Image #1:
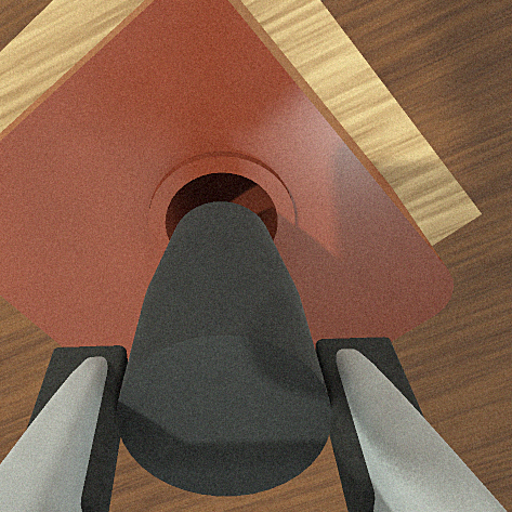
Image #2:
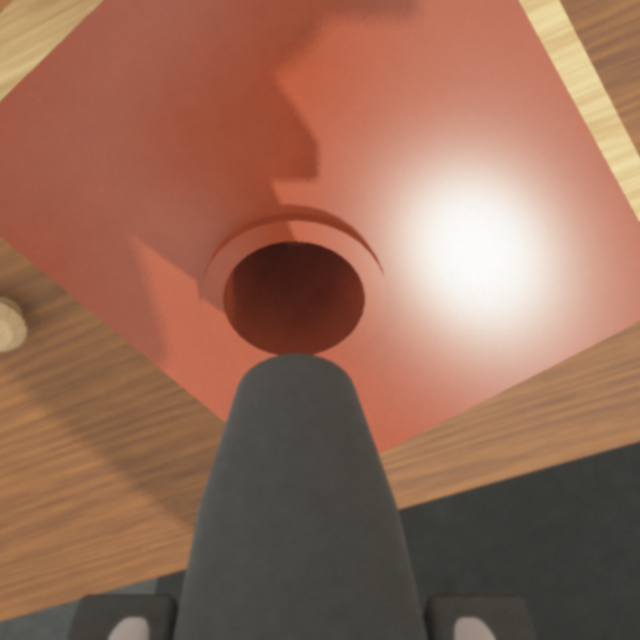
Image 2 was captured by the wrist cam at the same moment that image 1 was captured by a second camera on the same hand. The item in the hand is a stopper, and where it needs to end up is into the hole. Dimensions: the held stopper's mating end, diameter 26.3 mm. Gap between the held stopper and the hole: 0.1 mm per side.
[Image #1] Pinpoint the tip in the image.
(221, 245)

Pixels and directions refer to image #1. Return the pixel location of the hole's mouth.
(221, 223)

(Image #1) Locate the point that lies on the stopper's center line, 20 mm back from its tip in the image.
(221, 307)

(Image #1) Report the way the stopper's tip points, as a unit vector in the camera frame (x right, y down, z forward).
[0.03, -0.38, 0.92]

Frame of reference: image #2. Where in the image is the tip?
(295, 399)

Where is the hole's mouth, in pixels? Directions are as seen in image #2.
(294, 302)

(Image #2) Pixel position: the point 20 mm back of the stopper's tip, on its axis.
(297, 513)

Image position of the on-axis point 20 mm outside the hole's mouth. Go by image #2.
(293, 378)

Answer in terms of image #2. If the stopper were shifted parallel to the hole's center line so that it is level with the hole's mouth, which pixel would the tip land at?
(296, 326)

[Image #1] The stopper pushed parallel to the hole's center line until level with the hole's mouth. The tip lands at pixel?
(219, 202)

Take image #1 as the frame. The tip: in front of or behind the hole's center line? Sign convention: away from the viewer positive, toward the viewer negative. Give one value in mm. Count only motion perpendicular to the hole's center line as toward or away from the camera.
-5.7

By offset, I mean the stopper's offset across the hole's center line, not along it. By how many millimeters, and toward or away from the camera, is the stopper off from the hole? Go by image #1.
5.7 mm toward the camera.

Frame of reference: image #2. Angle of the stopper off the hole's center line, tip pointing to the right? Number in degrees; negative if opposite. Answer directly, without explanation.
-1

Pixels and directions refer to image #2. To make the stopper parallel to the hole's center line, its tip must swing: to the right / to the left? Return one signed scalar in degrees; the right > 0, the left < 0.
1
